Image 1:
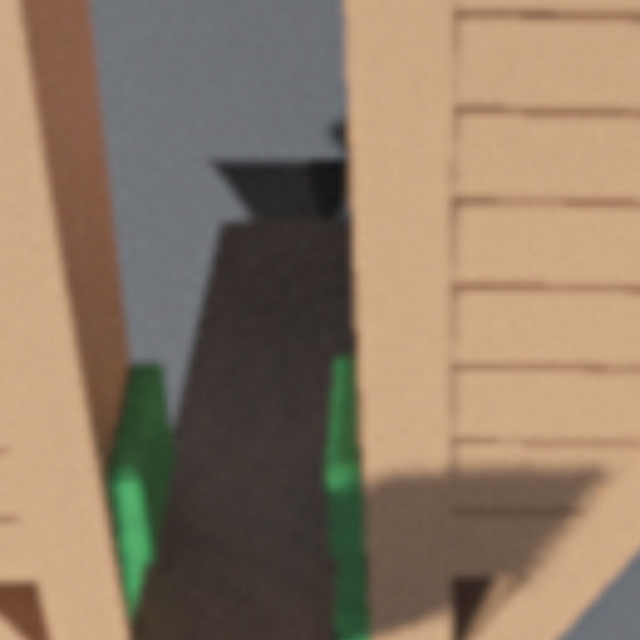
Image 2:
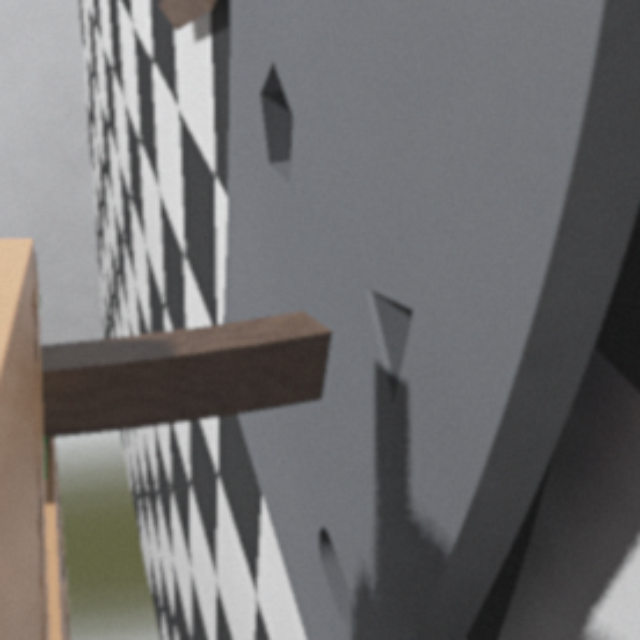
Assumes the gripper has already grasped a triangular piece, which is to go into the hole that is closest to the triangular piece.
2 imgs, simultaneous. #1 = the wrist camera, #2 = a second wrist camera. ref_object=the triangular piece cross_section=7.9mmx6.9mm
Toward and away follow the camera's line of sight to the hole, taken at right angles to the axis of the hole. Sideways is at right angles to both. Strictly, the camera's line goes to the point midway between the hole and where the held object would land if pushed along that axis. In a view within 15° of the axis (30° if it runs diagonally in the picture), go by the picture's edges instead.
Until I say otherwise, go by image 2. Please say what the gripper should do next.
It's lined up and straight, so slide it straight in.
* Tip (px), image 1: [298, 256]
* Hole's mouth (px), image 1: [306, 205]
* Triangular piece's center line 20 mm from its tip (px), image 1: [265, 466]
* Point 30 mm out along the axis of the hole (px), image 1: [257, 516]
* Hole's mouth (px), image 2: [389, 333]
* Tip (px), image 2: [318, 347]
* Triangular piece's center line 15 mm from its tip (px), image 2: [133, 375]
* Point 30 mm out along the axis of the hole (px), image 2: [20, 386]
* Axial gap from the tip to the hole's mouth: 6.2 mm
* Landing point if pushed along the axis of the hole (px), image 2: [389, 333]
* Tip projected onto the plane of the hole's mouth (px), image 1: [306, 205]
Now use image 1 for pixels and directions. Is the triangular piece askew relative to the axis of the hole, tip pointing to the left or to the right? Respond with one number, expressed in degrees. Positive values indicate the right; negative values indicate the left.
0.0
